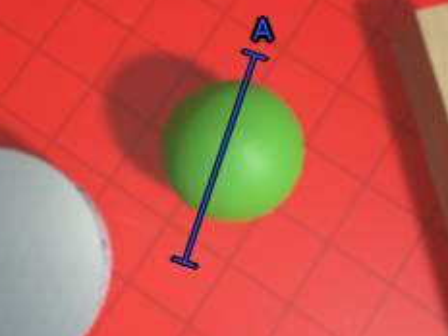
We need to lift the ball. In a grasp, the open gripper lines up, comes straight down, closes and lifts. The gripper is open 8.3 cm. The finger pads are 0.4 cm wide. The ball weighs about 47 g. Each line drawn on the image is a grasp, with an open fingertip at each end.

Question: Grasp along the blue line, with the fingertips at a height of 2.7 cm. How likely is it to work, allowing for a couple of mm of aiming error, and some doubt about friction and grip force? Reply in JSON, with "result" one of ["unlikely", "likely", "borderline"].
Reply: {"result": "likely"}
